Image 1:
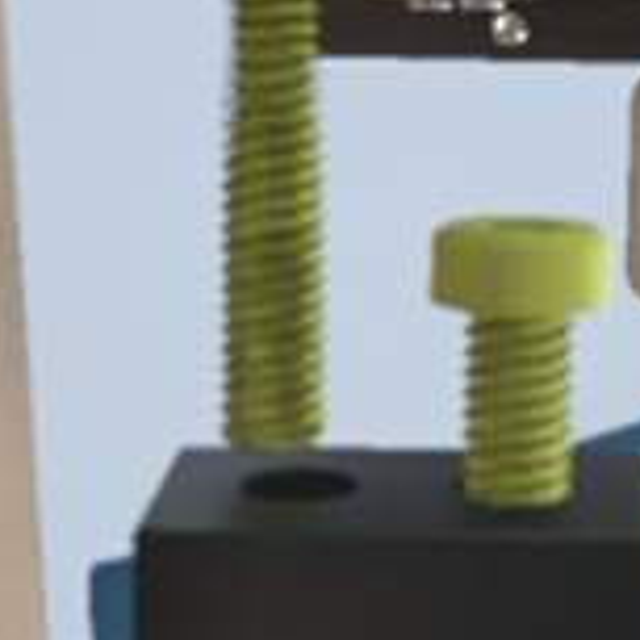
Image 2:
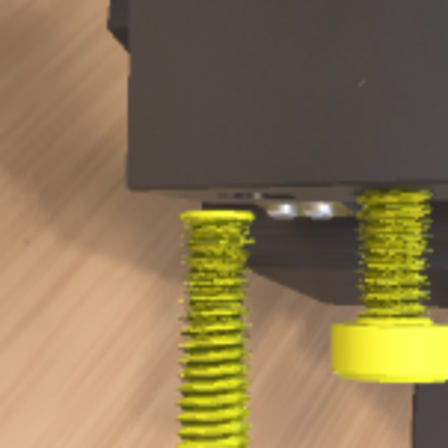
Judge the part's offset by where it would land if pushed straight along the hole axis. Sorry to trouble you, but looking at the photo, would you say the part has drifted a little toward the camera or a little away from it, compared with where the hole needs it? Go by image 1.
away
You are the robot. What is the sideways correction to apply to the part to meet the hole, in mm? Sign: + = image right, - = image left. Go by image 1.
+2.3 mm
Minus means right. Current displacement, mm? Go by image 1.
2.3 mm
